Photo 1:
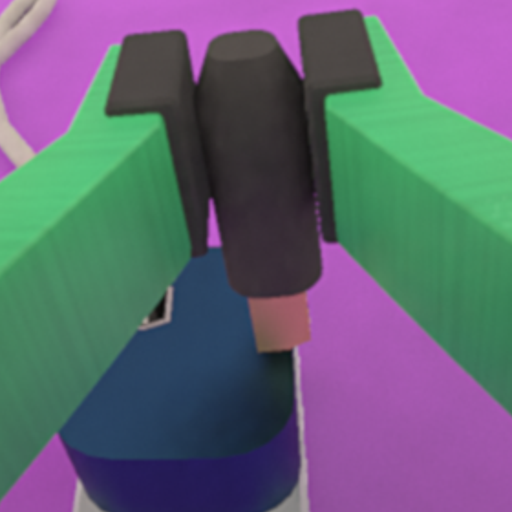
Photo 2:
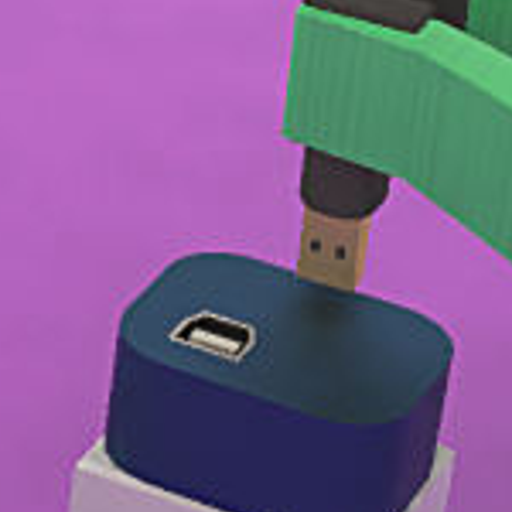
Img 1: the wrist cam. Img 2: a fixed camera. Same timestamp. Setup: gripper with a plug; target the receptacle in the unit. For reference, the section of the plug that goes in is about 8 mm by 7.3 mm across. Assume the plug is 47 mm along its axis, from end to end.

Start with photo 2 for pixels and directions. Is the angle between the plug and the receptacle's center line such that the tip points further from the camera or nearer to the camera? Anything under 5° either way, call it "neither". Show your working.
Tip at (333, 273)
10 mm back along its center line: (341, 210)
If it were straight, that would be at (343, 209)
The difference has a component of 0.9 px nearer to the camera
At about 3.52 px/mm, that's 0.9 / 3.52 = 0.3 mm
Its upper end leans asin(0.3 / 10) = 2° that way, so its tip points further from the camera
=> neither

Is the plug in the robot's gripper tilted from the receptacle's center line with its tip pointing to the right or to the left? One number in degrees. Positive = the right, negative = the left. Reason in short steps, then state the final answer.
Tip at (333, 273)
10 mm back along its center line: (341, 210)
If it were straight, that would be at (343, 209)
The difference has a component of 2.2 px to the left
At about 7.59 px/mm, that's 2.2 / 7.59 = 0.3 mm
Its upper end leans asin(0.3 / 10) = 2° that way, so its tip points to the right
=> 2

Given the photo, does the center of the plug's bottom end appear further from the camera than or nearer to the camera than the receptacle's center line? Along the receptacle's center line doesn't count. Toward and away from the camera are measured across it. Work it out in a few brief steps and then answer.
Photo 2: tip at (333, 273), receptacle at (216, 334)
Photo 1: tip at (284, 329), receptacle at (140, 305)
Let g be the gap along the axis, d the offset away from photo 2's camera, and s the offset to the right in photo 2
s ≈ 14.0 mm
In photo 2 it looks 10.9 mm out along the axis: 0.86 g + 0.51 d - 0.01 s = 10.9
In photo 1 it looks 18.3 mm across the axis (right is positive): 1.0 d + 0.03 s = 18.3
Solving: g = 2.2 mm, d = 17.9 mm
=> Further
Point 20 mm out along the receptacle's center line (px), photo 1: (116, 208)
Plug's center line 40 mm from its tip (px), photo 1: (249, 96)
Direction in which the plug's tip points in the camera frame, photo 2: [-0.01, 0.90, 0.44]
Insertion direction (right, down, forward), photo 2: [-0.05, 0.90, 0.42]
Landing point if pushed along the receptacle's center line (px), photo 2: (331, 286)
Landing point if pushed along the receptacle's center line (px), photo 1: (285, 338)
